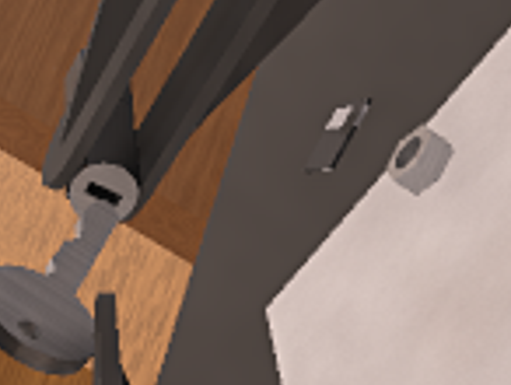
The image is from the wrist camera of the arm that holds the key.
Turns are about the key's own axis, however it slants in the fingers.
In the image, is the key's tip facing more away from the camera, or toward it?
away
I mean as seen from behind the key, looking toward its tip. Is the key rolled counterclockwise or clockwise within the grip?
clockwise
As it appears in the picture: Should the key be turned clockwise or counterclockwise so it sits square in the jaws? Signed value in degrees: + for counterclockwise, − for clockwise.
+30
